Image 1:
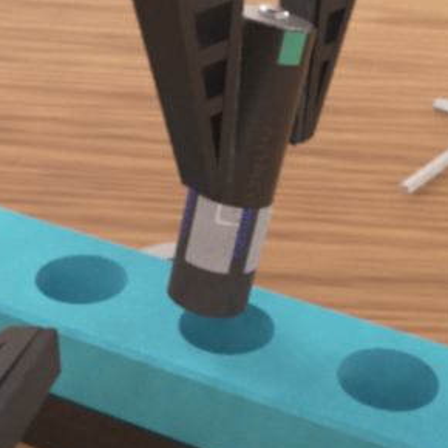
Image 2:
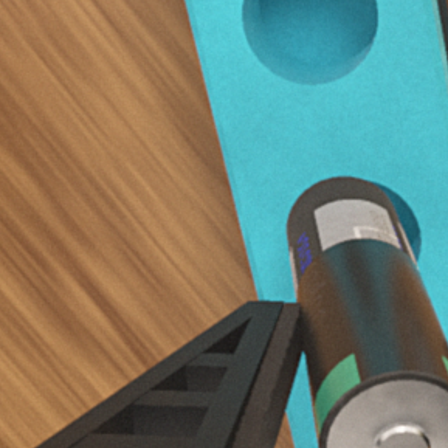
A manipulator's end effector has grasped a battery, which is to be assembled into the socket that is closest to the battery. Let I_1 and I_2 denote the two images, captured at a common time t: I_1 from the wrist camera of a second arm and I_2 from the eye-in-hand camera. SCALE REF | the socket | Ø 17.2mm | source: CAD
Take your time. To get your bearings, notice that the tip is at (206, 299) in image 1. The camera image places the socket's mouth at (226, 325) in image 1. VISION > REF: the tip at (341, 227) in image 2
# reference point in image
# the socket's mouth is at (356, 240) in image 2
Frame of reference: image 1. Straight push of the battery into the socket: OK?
Not yet. Tilt the battery's rear end 9 deg left and 8 deg towards the camera, pivoting on its tip. Shift the battery 0.004 m right. Then slide it straight in.
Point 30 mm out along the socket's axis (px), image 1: (236, 173)
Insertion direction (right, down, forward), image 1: [-0.06, 0.84, 0.53]
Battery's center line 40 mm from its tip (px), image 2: (384, 386)
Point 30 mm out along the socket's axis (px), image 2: (333, 336)
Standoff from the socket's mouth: 0.005 m
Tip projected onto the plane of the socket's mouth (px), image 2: (345, 215)
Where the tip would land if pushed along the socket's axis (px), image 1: (205, 321)
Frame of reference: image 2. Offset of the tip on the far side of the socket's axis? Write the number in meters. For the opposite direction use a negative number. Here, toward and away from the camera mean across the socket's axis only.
-0.003
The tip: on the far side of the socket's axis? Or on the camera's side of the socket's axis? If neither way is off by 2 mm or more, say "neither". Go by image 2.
Camera's side
